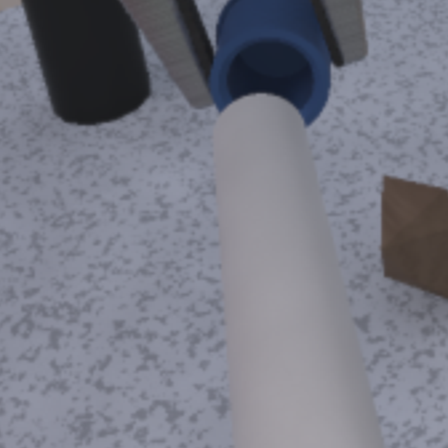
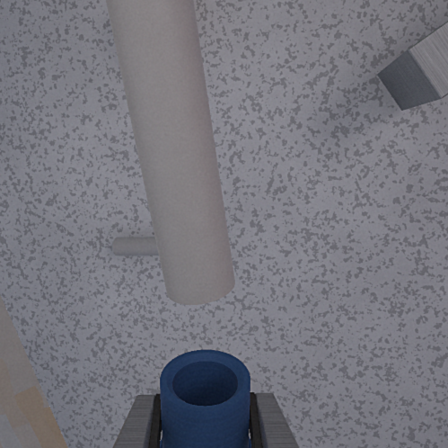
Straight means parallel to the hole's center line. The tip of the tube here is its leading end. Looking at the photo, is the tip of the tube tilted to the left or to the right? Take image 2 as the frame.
To the right.
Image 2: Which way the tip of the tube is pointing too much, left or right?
It points too much to the right.
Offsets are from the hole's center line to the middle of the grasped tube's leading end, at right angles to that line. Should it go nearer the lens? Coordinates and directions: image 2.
No
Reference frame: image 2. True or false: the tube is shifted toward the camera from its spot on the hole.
True
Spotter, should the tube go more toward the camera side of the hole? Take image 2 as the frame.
No
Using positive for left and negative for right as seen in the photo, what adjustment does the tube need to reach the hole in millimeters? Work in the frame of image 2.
-1 mm
